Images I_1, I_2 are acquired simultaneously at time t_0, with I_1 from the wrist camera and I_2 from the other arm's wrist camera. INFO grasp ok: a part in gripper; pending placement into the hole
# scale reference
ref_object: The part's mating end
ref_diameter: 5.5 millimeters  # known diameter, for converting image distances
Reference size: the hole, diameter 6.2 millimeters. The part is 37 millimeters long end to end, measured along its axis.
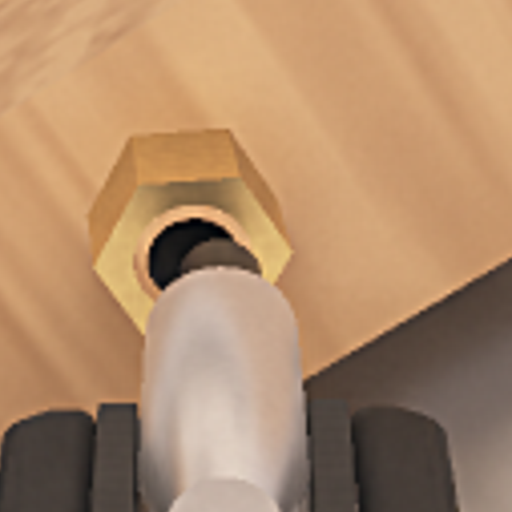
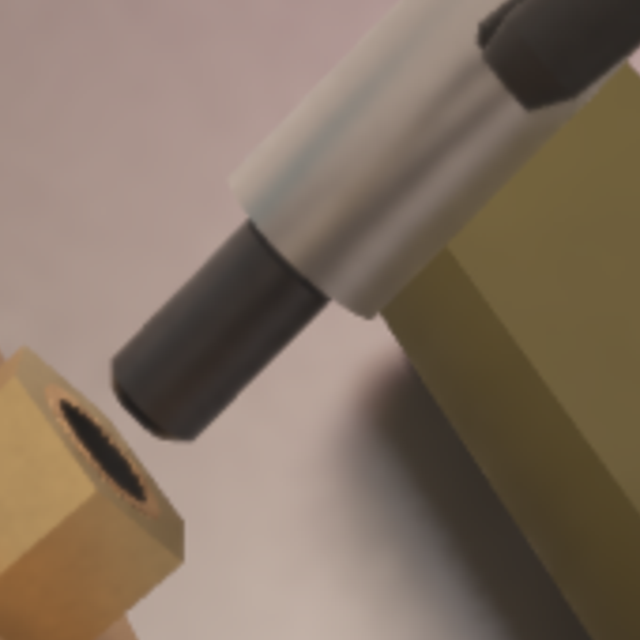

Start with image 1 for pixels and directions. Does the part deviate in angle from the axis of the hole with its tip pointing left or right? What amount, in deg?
4° right
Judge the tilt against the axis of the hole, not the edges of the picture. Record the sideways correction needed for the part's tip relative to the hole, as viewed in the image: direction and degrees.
Left, 4°
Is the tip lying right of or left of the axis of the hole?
right
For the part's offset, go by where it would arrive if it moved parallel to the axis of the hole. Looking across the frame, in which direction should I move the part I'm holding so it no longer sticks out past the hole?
To the left.
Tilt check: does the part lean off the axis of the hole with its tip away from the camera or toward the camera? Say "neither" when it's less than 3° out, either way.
away
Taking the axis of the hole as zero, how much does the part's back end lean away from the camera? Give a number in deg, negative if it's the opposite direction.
-6
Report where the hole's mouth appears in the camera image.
(192, 259)
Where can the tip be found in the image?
(220, 274)
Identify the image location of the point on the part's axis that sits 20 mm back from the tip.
(222, 398)
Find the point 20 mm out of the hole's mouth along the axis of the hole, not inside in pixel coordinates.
(222, 408)
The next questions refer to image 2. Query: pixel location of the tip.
(141, 411)
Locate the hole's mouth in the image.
(102, 451)
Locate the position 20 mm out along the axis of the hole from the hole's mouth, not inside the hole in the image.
(427, 169)
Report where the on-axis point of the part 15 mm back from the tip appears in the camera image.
(361, 185)
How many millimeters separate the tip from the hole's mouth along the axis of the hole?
2.3 mm
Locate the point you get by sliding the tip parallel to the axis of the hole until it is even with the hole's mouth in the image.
(104, 443)
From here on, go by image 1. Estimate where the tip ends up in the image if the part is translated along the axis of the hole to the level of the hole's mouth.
(217, 258)
